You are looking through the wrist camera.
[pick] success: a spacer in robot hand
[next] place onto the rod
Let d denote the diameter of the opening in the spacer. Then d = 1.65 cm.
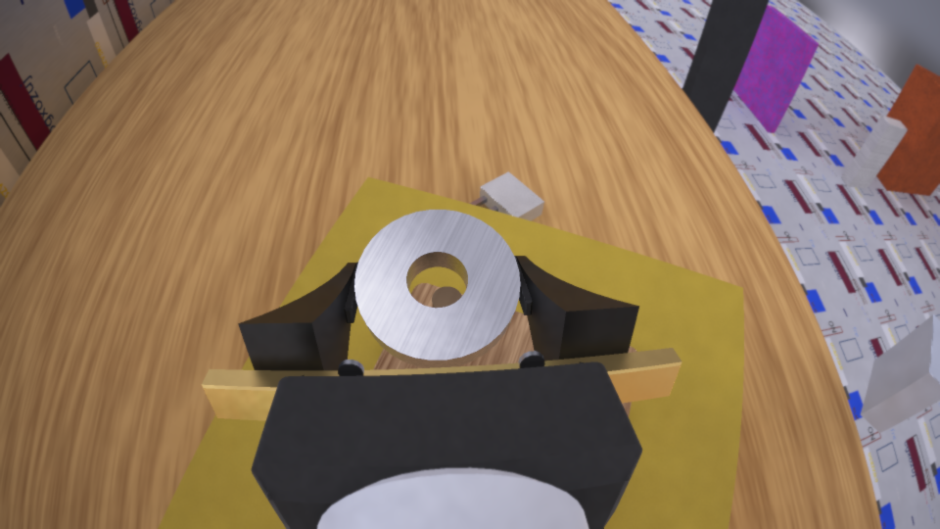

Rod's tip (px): (447, 299)
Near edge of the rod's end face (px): (447, 312)
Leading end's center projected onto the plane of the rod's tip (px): (438, 299)
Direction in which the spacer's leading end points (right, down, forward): [-0.05, 0.45, 0.89]
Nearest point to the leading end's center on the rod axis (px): (446, 292)
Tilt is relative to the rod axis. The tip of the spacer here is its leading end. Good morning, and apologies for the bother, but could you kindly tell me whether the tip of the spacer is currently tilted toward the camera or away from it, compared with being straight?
Away
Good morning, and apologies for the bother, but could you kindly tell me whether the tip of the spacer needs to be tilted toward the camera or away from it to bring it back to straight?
Toward
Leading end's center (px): (437, 292)
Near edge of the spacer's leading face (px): (440, 368)
